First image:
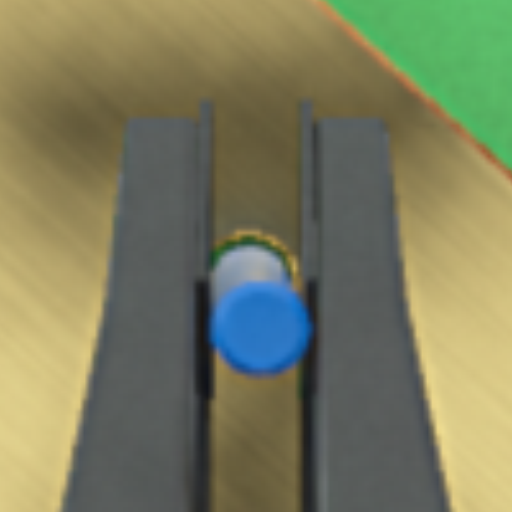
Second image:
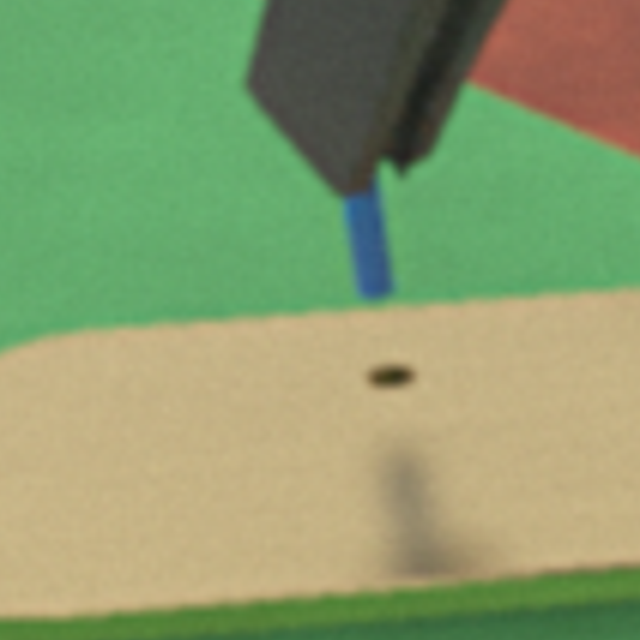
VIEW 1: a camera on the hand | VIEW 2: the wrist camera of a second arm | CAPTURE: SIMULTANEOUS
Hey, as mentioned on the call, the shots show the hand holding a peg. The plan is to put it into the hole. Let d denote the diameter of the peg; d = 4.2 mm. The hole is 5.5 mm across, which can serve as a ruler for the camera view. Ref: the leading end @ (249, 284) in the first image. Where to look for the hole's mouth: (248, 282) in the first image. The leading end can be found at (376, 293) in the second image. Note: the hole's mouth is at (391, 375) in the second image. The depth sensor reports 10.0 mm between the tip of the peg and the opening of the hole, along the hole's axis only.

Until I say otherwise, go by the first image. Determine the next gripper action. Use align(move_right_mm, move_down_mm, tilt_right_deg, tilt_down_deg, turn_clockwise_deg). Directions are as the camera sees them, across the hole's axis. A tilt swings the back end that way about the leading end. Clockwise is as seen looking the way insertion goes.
align(0.0, 0.4, 0, 0, 0)
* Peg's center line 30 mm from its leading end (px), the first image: (257, 316)
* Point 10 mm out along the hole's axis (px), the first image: (249, 291)
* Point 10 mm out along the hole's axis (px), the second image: (378, 294)
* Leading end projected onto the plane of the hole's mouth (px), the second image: (388, 374)
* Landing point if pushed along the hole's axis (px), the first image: (248, 276)
